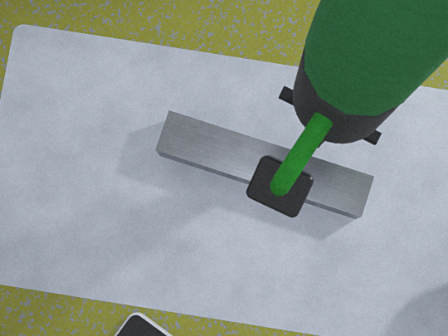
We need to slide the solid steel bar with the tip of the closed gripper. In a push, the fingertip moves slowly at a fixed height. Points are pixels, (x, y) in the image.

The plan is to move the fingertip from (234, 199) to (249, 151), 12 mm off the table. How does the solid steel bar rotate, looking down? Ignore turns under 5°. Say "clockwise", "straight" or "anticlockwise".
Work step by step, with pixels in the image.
In the image, it goes mostly up.
The center of mass is at (264, 165).
The push's line passes left of the center of mass.
Pushing up, left of the center of mass, turns it clockwise.
Answer: clockwise
